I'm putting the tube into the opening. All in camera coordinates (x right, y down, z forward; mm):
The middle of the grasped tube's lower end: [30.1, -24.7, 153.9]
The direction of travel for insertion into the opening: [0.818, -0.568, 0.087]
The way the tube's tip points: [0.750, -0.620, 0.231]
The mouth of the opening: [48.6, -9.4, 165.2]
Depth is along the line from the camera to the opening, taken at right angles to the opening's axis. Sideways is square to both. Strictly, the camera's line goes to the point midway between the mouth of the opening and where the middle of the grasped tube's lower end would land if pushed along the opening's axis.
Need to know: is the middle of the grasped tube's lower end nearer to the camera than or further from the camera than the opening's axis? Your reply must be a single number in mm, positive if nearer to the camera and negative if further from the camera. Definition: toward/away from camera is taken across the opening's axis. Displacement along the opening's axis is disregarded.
12.0
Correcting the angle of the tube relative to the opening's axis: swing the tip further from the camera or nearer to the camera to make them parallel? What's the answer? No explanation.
Nearer
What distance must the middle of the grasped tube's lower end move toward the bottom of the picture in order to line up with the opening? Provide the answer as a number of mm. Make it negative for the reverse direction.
22.6
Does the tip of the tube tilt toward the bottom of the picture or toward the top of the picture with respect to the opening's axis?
Up
